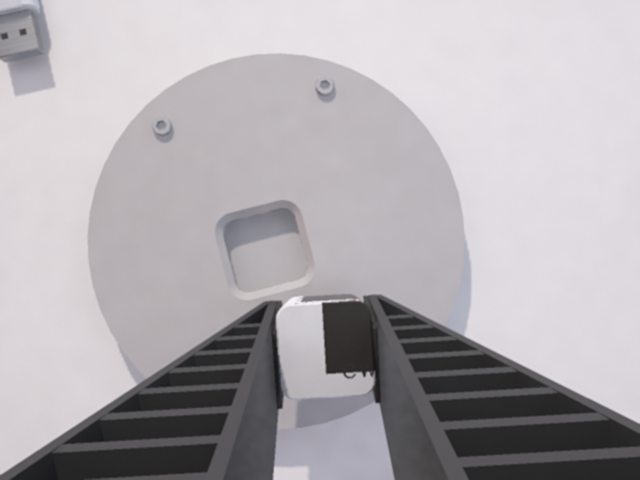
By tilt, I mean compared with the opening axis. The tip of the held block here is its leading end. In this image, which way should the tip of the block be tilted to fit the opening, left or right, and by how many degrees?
Left, 2 degrees

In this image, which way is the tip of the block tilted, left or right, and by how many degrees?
Right, 2 degrees

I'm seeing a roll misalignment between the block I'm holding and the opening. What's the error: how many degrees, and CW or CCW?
11° CW

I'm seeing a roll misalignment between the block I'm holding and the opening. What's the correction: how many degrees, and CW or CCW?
11° CCW

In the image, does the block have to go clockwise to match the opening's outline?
No.

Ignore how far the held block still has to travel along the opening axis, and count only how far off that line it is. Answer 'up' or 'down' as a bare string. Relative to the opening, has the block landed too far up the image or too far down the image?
down

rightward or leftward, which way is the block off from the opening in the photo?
rightward

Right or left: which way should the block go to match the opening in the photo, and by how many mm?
Left, 16.4 mm
